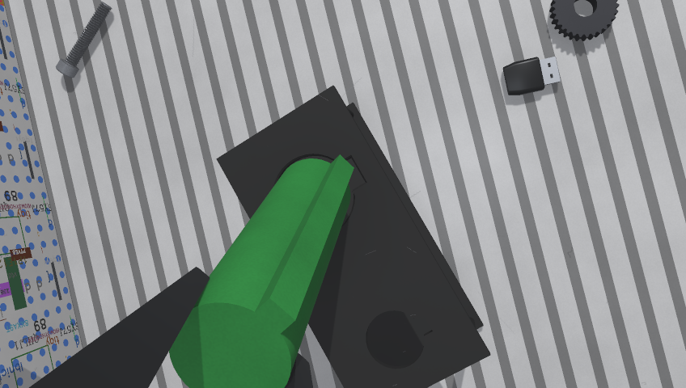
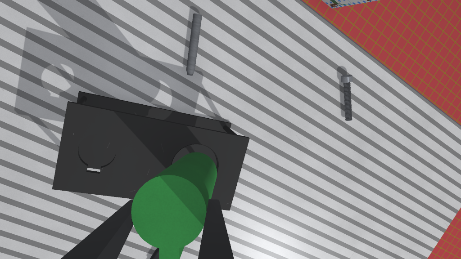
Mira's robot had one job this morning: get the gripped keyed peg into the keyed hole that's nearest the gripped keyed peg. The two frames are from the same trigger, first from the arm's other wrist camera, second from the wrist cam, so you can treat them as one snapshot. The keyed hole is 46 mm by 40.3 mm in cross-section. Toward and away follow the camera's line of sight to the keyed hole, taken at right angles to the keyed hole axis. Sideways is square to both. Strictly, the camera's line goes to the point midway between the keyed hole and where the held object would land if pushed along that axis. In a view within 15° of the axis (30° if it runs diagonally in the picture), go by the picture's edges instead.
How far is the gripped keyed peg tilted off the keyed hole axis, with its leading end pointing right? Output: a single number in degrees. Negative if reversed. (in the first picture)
-2
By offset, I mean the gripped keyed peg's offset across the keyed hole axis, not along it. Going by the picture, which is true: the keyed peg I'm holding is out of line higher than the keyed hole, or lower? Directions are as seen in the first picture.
higher
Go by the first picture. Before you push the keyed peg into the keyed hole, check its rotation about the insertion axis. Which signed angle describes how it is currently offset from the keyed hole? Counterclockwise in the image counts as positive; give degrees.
+13°
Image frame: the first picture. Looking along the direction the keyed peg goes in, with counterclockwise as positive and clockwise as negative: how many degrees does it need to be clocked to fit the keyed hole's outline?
-13°
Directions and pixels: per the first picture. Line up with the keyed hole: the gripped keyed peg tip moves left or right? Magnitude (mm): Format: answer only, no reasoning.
Left, 2.3 mm
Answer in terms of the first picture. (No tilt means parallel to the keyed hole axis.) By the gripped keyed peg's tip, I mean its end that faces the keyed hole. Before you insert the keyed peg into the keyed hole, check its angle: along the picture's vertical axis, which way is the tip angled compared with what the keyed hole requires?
Up
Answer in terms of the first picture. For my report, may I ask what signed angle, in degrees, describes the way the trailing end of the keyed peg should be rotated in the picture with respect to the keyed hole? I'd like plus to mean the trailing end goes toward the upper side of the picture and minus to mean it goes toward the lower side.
+21°
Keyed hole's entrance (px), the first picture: [313, 196]
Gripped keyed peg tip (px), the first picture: [314, 193]
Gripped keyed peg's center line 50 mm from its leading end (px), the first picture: [290, 238]
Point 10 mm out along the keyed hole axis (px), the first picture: [308, 196]
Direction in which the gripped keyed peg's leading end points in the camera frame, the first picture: [0.14, -0.36, 0.92]
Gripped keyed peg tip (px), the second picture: [196, 173]
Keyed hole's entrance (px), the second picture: [195, 166]
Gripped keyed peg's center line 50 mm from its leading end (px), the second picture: [188, 183]
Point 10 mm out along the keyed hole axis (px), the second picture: [197, 171]
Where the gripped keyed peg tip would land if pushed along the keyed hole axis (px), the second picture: [194, 169]
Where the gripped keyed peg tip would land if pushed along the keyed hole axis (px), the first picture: [317, 193]
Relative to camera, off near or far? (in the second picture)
Far
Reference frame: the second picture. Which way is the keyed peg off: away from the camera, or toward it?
away
